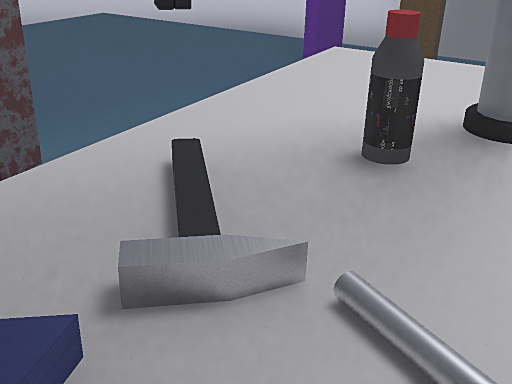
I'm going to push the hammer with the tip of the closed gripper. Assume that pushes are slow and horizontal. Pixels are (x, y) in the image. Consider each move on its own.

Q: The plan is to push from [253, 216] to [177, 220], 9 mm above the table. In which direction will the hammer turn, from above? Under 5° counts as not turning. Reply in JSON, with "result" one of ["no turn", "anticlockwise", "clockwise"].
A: {"result": "anticlockwise"}

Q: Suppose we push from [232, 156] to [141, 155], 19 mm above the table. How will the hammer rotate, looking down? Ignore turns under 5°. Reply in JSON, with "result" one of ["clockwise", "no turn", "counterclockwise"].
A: {"result": "counterclockwise"}

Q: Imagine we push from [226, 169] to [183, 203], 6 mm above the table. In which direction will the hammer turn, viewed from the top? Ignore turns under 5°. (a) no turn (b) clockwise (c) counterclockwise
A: c

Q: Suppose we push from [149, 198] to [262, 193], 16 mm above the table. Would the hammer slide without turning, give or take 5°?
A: No

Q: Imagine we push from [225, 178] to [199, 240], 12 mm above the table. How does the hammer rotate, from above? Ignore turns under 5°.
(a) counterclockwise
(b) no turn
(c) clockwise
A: a

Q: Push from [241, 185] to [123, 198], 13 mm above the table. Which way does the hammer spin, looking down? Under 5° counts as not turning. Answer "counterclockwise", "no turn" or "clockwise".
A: counterclockwise

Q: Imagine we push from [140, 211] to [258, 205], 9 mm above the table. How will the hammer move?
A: It slides, and turns clockwise by about 40° (seen from above).

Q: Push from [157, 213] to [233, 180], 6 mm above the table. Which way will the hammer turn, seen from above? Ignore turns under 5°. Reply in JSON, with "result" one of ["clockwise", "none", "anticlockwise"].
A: {"result": "clockwise"}
